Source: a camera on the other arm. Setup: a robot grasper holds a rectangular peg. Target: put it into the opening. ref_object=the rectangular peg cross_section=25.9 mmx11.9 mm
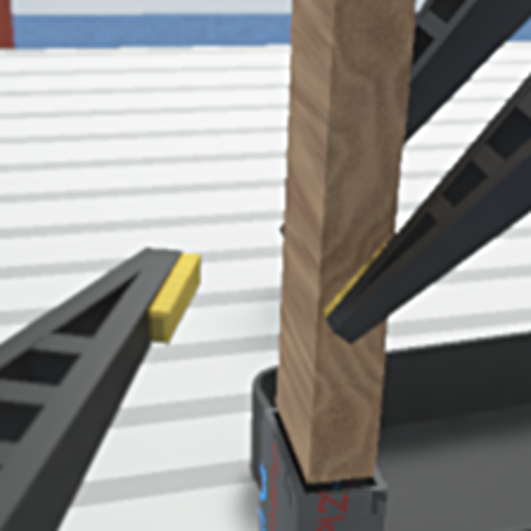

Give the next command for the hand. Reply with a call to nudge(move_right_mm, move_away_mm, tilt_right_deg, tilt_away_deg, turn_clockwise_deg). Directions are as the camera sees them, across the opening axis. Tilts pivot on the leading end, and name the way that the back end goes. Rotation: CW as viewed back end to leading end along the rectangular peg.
nudge(0.0, 0.0, 0, 0, 0)
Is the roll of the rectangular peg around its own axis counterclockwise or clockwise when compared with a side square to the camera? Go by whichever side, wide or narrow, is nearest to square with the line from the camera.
counterclockwise
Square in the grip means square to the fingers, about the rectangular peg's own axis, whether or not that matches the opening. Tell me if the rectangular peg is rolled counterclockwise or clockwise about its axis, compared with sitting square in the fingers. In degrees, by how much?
0 deg
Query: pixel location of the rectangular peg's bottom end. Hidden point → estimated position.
[323, 444]
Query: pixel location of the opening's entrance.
[322, 446]
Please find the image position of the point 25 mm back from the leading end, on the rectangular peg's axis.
[330, 323]
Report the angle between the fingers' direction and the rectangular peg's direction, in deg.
40
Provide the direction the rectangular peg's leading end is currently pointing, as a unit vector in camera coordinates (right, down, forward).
[-0.08, 0.87, 0.49]
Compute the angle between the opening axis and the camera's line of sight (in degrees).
56
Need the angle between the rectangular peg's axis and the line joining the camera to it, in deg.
56
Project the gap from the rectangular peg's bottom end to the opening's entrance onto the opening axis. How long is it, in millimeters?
0.6 mm
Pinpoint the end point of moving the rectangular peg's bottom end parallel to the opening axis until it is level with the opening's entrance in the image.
[322, 446]
